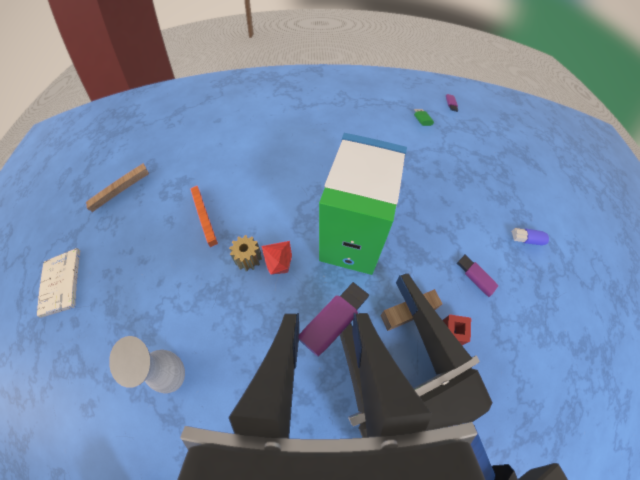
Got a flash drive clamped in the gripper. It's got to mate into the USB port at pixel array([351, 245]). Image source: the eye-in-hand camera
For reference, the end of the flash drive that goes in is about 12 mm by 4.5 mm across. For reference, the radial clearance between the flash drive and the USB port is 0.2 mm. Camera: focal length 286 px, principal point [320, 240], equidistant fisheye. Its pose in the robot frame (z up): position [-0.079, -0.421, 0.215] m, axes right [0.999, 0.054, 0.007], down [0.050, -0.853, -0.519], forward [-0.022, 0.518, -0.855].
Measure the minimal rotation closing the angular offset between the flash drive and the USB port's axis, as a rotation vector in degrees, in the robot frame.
[0, 0, 26]
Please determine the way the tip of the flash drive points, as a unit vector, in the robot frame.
[0.63, 0.78, -0.01]
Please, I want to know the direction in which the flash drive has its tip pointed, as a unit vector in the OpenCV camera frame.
[0.67, -0.63, 0.39]
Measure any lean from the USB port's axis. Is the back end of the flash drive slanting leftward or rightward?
It slants leftward.
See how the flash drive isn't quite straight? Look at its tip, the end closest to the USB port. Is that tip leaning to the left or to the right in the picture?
Right
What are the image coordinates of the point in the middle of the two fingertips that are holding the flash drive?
[326, 322]
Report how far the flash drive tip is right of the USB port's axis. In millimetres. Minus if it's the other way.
12.6
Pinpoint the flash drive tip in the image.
[360, 289]
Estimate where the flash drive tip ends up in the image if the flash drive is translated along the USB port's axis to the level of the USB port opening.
[375, 229]
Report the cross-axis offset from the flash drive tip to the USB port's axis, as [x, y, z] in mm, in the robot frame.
[-12.2, 2.9, -26.7]
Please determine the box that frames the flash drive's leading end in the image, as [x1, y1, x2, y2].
[352, 281, 369, 297]
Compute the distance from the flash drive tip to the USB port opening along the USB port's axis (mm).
42.1 mm
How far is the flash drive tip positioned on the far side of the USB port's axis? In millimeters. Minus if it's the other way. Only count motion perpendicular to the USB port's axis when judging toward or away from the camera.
-26.7
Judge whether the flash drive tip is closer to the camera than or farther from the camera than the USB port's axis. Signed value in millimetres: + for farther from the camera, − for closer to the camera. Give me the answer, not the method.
-26.7
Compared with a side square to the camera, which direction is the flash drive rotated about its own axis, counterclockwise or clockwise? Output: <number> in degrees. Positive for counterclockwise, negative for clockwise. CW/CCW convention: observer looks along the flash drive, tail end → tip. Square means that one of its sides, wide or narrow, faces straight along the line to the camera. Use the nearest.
9
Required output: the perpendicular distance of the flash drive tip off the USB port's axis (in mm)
29.6 mm
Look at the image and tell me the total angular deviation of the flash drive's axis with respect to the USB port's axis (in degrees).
26°
